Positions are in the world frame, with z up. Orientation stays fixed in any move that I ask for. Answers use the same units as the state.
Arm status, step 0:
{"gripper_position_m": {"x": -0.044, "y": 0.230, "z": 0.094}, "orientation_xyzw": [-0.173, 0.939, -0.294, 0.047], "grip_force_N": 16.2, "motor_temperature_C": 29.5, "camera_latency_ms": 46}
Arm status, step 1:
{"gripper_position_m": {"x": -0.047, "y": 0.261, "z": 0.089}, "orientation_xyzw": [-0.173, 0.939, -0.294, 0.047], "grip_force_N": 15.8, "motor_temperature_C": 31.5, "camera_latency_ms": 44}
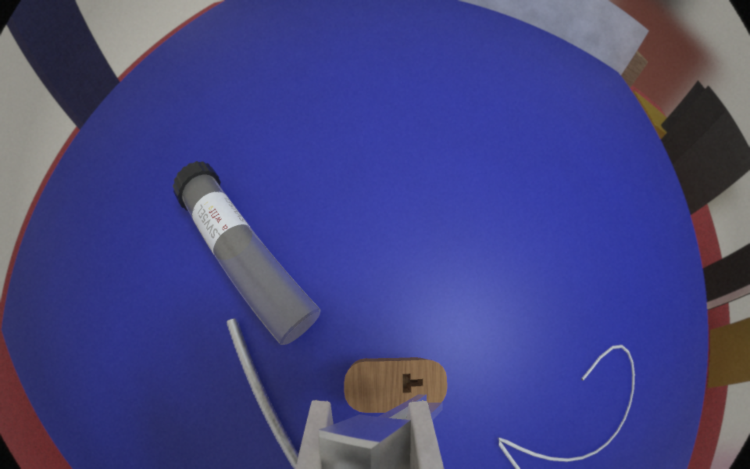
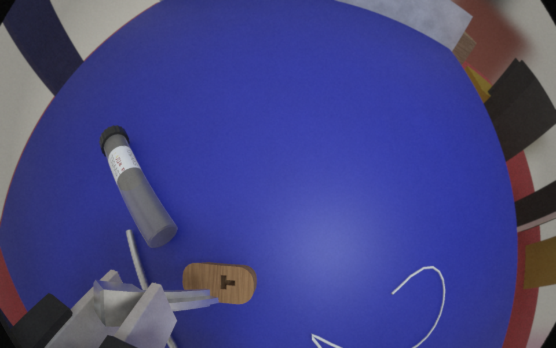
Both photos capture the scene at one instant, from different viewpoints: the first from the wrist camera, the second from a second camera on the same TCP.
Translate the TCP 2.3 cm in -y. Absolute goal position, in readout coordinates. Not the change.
{"x": -0.047, "y": 0.238, "z": 0.089}

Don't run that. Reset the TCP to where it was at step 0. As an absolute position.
{"x": -0.044, "y": 0.230, "z": 0.094}
